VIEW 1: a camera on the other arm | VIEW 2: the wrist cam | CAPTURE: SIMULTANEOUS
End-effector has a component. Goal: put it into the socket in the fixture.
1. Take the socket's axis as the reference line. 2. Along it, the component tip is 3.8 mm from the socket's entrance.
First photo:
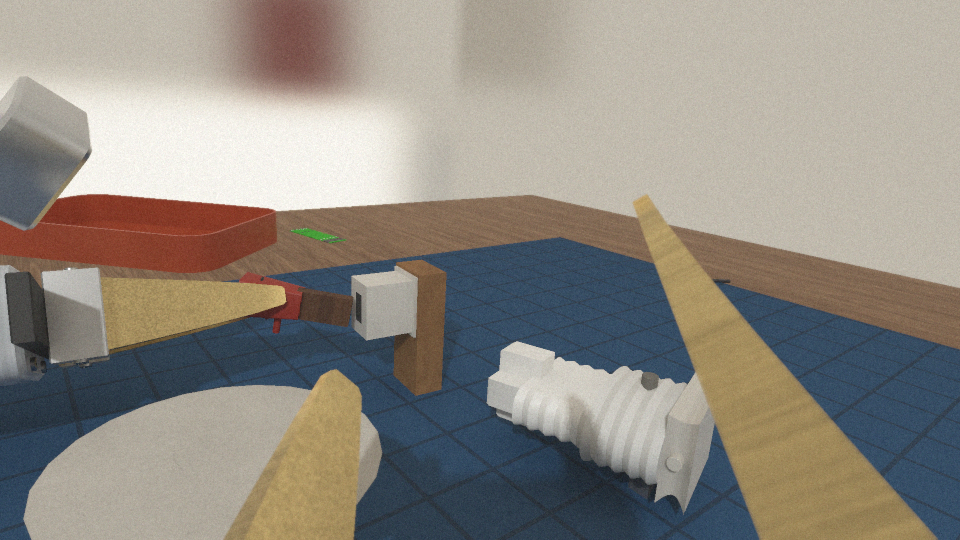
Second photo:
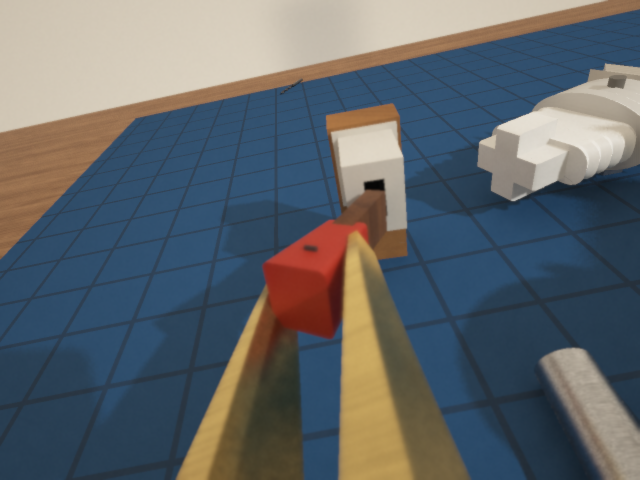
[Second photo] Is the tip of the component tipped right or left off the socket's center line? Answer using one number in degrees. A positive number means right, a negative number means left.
25
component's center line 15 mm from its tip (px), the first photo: (318, 306)
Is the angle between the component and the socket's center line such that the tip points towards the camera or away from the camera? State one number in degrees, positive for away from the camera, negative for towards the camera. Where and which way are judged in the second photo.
13
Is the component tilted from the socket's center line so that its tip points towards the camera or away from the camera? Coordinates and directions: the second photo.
away
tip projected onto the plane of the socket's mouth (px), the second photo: (375, 203)
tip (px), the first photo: (350, 311)
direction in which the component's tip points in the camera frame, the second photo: [0.46, -0.46, 0.76]
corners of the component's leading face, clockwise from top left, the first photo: (353, 297), (349, 322), (347, 326), (352, 300)
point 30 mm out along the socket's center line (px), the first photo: (294, 317)
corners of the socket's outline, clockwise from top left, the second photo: (363, 181), (384, 178), (387, 215), (367, 218)
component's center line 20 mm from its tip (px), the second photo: (352, 239)
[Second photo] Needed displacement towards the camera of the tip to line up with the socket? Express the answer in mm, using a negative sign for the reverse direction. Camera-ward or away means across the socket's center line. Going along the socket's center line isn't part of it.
1
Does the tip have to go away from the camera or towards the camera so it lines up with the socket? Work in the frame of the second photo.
towards
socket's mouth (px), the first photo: (358, 307)
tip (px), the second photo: (377, 209)
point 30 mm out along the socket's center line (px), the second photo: (390, 259)
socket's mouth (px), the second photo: (375, 199)
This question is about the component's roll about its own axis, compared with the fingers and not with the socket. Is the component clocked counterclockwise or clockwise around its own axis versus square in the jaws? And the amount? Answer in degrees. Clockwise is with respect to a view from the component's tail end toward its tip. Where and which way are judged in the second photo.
29° clockwise
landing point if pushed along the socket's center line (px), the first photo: (358, 310)
